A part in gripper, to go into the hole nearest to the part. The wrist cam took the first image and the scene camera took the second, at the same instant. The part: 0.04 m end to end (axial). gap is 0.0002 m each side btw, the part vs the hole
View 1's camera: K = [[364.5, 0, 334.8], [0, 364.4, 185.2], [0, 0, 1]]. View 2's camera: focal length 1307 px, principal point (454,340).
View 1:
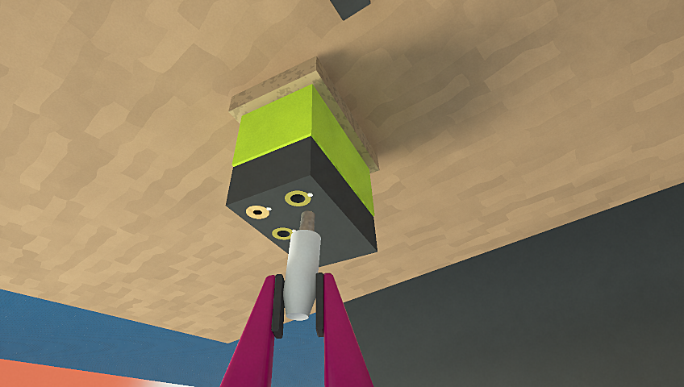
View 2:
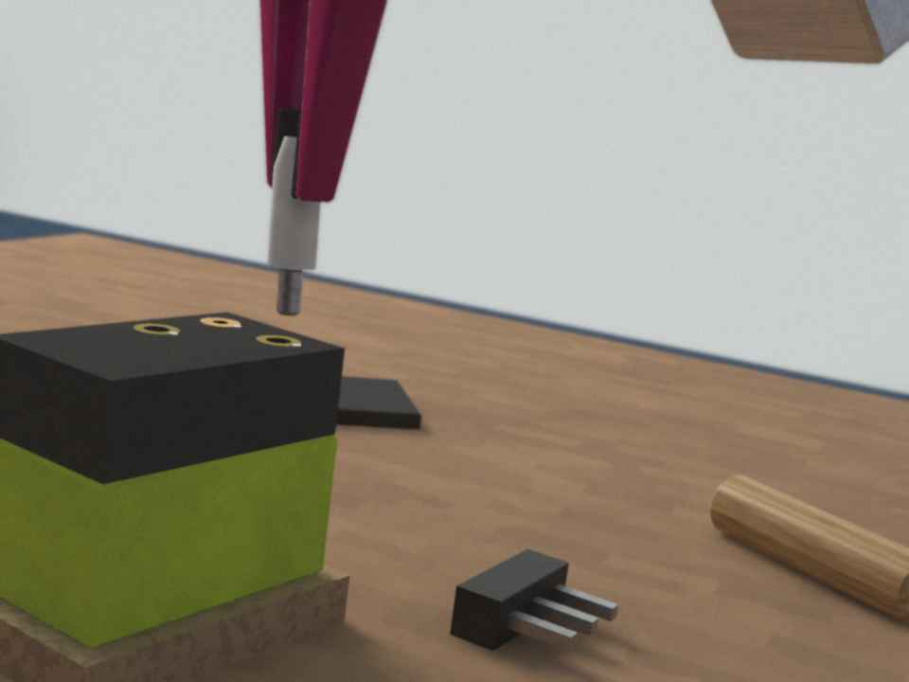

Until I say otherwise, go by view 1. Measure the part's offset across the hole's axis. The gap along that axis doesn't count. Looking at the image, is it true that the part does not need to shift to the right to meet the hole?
Yes
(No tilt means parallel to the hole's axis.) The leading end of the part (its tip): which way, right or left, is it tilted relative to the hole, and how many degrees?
Right, 4.2°
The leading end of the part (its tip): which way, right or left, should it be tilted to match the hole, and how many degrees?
Left, 4.2°
